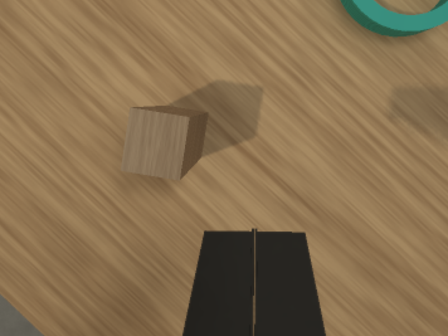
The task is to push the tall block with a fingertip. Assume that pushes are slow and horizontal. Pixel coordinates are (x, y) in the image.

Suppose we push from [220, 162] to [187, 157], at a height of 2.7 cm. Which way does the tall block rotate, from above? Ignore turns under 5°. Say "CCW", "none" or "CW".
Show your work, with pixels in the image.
In the image, it goes mostly left.
The center of mass is at [171, 136]. Projected to the push's height, it's at [176, 134].
The push's line passes below the center of mass.
Pushing left, below the center of mass, turns it clockwise.
Answer: CW
